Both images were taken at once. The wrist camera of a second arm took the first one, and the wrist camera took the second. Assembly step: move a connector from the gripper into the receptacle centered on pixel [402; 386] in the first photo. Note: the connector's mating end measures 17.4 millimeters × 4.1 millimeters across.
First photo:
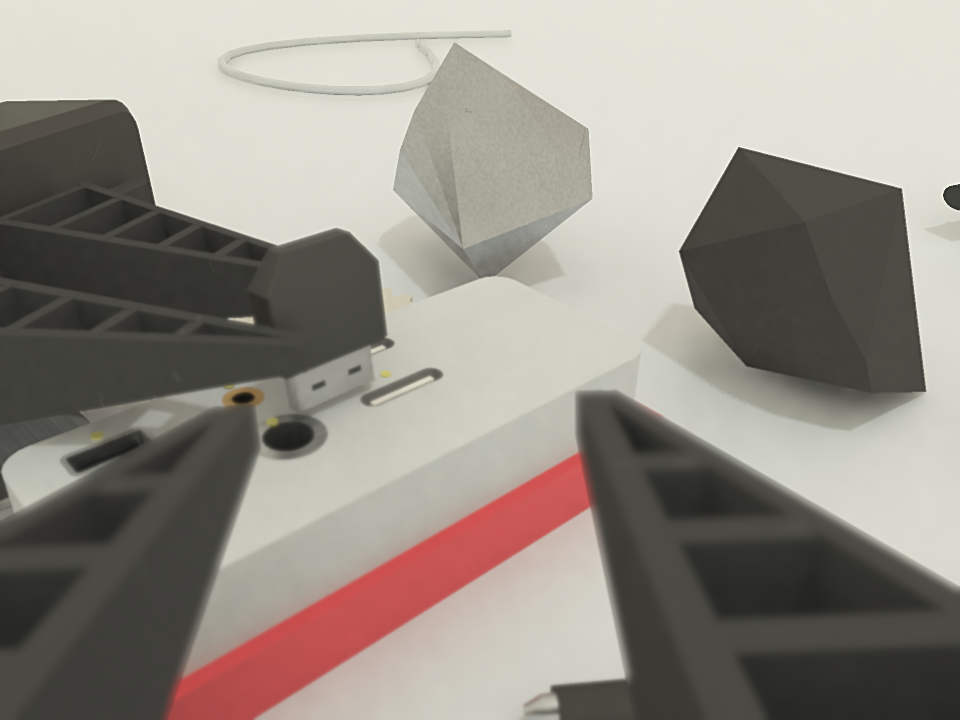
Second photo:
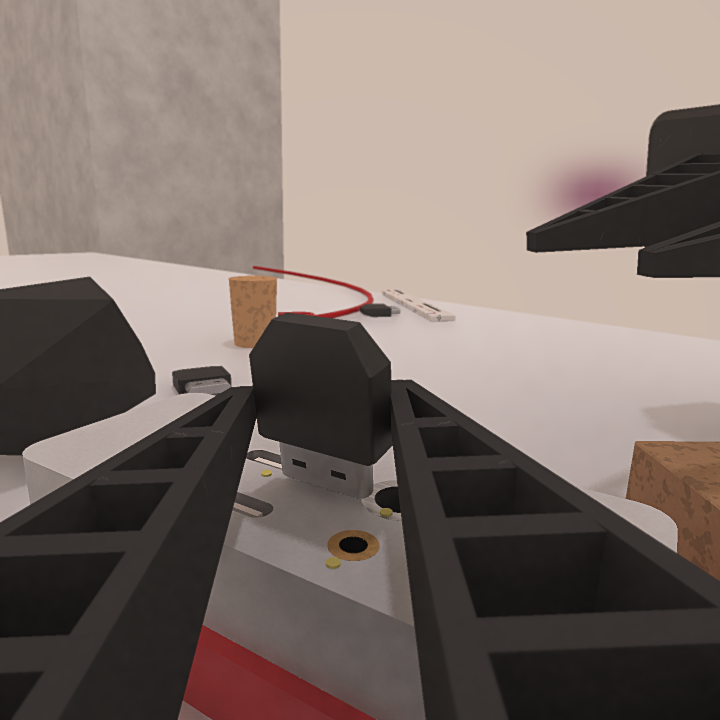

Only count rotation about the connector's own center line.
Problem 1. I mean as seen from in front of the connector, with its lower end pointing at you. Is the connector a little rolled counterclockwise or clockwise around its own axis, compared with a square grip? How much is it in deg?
30 degrees counterclockwise
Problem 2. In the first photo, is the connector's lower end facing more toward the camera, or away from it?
Away
